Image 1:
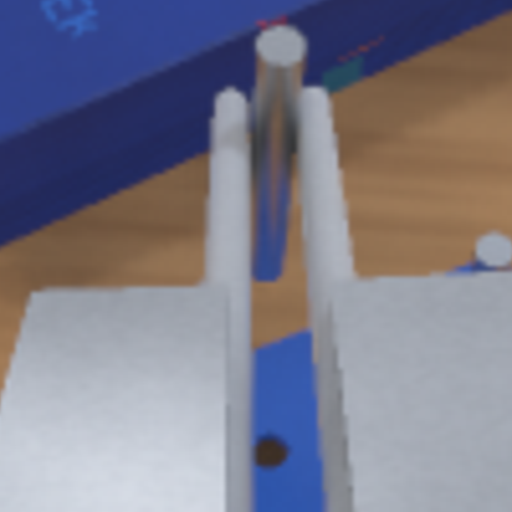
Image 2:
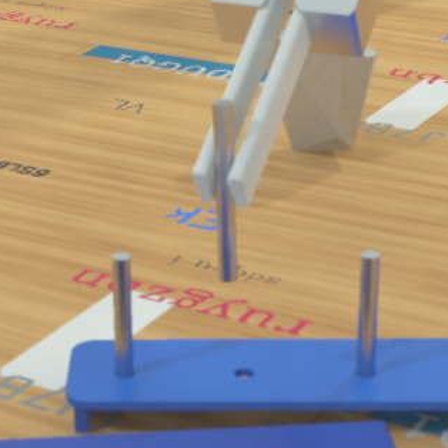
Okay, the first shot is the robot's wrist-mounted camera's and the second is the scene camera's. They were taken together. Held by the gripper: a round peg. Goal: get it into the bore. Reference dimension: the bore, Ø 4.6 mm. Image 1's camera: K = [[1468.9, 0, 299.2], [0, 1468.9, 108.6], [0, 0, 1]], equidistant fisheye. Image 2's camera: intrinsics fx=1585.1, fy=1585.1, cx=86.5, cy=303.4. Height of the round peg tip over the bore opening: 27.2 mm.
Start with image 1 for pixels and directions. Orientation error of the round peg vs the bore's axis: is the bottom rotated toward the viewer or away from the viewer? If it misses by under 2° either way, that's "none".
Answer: none
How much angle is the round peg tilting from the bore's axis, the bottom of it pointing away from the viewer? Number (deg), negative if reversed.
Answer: 1
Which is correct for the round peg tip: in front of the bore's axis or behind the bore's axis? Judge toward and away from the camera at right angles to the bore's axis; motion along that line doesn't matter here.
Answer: behind
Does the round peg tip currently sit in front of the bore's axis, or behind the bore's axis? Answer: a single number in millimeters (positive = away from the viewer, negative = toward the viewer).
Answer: 9.9
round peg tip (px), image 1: (265,265)
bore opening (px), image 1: (269,451)
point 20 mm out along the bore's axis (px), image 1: (267,378)
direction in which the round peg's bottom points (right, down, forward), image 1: [-0.06, 0.58, 0.82]
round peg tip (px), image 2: (228,278)
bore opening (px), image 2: (244,373)
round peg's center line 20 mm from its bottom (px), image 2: (225,188)
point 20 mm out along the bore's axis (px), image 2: (244,291)
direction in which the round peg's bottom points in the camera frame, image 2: [0.07, 0.92, 0.39]
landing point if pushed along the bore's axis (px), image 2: (227,392)
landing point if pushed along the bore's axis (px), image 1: (267,376)
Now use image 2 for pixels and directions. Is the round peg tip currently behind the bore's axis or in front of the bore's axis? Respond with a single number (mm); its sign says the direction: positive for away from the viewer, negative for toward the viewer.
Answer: -9.3
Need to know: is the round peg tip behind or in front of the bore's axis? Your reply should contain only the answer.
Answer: in front
